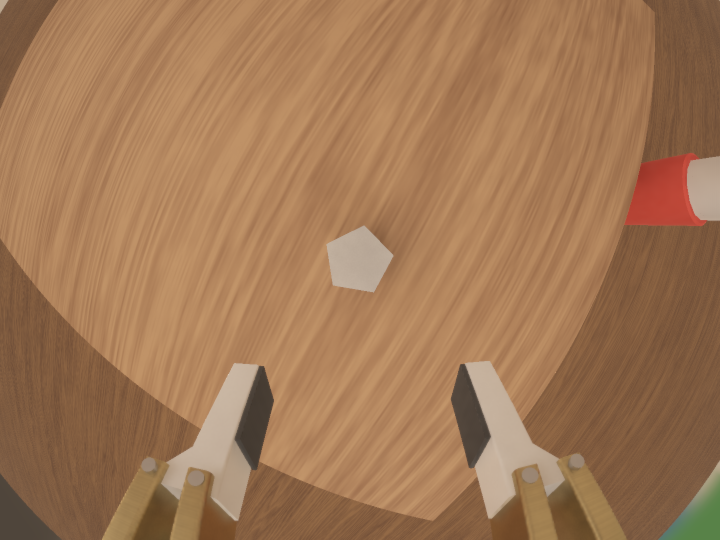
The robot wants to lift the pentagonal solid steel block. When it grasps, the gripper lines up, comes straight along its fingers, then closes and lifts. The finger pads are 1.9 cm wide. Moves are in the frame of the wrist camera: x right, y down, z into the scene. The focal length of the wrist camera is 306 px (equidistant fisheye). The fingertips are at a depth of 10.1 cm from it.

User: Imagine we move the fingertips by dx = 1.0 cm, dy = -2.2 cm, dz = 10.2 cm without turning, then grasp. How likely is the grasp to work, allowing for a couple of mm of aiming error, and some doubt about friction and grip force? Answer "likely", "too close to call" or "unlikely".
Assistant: unlikely

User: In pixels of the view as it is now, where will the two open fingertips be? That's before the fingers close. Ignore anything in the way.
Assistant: (327, 298) and (425, 296)

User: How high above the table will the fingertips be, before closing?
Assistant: 2.6 cm

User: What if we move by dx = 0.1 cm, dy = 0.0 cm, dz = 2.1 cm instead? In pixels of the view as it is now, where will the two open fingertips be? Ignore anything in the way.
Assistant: (285, 365) and (442, 364)

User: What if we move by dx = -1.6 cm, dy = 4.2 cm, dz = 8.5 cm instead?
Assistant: (287, 395) and (387, 396)
